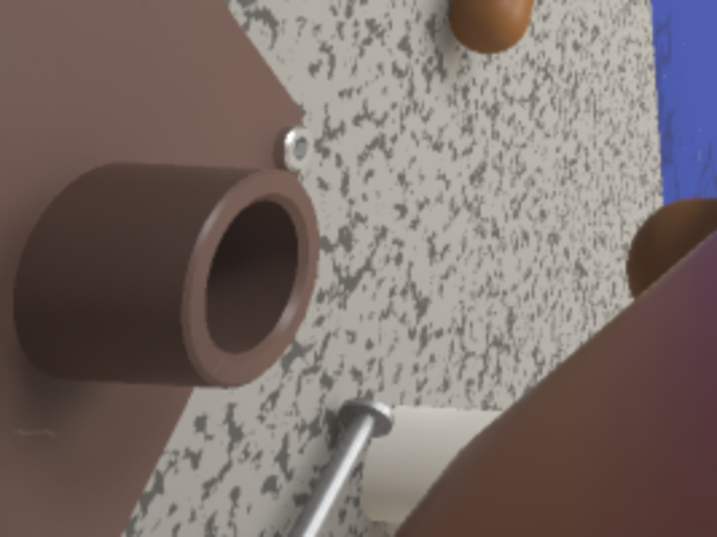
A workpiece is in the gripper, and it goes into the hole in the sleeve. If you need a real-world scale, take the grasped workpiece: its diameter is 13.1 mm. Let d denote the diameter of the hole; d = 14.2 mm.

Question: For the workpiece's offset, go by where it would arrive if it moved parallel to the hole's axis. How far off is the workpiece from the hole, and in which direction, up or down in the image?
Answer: 2.8 mm up
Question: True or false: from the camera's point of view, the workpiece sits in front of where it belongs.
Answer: False
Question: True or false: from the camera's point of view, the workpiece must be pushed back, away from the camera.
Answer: False
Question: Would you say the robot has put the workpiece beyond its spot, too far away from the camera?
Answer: Yes
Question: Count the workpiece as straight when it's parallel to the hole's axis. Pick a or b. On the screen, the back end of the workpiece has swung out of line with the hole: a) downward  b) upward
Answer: b
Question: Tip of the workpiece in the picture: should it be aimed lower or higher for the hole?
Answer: higher
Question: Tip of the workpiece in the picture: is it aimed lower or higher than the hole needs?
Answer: lower
